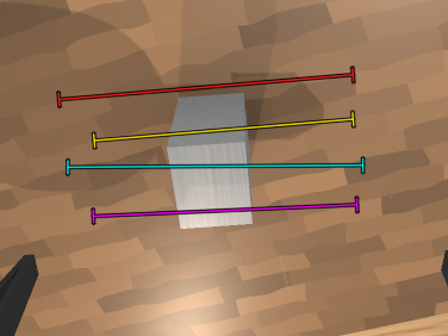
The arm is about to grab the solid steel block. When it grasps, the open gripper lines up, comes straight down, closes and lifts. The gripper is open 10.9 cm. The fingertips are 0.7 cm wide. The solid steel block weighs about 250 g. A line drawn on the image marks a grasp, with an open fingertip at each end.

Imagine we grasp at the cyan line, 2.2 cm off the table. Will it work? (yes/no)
yes
